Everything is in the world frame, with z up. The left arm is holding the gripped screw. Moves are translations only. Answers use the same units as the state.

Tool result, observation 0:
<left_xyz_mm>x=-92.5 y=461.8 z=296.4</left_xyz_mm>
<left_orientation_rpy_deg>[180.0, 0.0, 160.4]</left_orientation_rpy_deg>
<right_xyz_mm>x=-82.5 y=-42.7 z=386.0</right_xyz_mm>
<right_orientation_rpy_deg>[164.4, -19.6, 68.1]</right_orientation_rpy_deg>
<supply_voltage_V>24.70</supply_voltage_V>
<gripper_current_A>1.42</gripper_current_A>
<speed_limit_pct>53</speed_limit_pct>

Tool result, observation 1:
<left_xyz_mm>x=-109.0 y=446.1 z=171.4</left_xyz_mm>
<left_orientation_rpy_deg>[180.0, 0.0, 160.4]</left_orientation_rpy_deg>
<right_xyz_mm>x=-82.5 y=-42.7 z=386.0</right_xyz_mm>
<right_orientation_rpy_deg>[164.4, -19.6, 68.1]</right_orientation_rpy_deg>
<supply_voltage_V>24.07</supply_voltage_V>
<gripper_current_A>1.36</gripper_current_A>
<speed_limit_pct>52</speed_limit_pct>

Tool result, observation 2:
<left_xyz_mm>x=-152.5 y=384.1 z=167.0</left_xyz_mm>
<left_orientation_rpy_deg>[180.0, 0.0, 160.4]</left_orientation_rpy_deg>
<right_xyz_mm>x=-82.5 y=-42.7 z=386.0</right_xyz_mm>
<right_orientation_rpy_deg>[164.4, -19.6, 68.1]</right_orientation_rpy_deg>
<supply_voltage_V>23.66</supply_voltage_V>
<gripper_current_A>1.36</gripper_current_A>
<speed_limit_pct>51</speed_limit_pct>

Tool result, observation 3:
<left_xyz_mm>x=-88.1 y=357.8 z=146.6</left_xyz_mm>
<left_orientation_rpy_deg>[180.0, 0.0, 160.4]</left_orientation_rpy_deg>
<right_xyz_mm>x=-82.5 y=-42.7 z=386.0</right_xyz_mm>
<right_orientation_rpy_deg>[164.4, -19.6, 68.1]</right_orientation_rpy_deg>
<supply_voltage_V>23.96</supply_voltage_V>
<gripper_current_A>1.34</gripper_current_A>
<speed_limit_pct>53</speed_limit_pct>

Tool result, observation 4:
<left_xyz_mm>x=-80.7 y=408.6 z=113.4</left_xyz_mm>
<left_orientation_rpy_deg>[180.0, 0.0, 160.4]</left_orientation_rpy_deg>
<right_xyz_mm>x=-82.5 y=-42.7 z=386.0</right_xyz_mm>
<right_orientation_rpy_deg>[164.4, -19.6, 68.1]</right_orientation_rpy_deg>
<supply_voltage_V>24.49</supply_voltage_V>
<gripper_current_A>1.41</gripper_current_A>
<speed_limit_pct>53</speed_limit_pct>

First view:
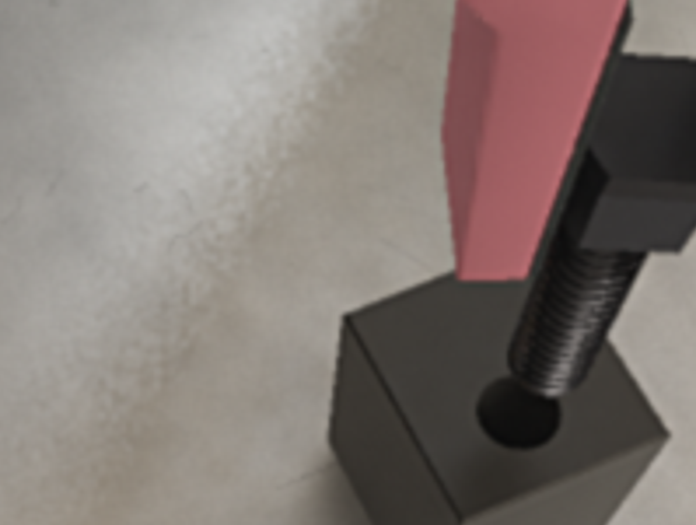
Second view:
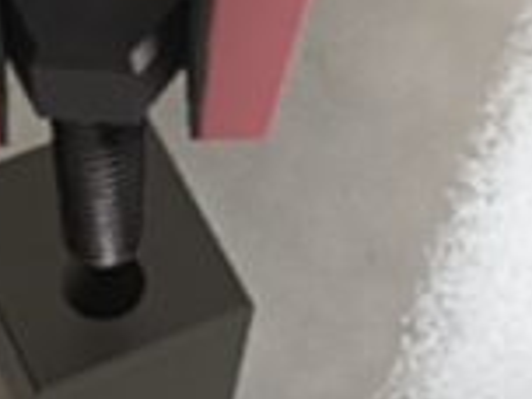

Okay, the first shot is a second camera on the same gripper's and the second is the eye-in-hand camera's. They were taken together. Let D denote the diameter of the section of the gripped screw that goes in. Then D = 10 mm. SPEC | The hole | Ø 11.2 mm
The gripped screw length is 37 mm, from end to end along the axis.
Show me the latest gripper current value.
1.41 A
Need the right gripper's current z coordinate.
386.0
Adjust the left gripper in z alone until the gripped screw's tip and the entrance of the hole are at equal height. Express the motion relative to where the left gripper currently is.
x=0.0 y=0.0 z=-13.3
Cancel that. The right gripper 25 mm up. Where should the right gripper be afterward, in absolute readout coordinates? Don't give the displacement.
x=-82.5 y=-42.7 z=411.0
